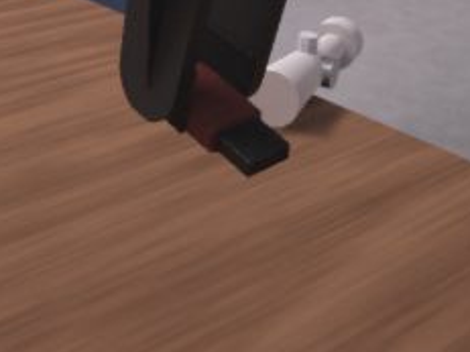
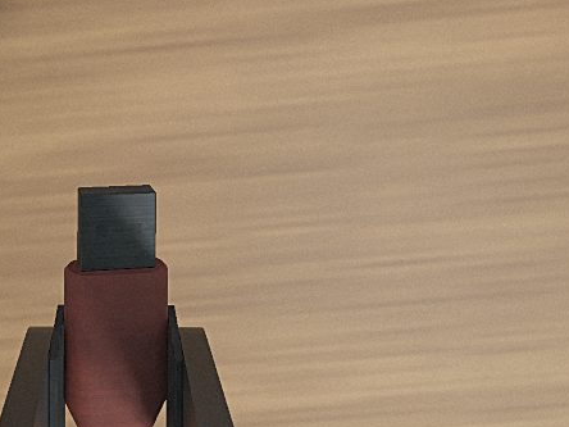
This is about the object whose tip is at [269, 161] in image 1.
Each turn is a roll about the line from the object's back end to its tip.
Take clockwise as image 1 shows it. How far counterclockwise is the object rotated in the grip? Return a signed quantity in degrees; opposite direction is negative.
+9.4
